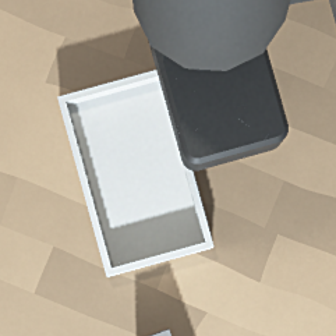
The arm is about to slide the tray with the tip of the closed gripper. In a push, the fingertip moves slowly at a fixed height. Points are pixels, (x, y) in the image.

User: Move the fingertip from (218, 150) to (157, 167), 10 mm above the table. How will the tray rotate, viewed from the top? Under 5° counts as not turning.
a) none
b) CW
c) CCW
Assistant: a
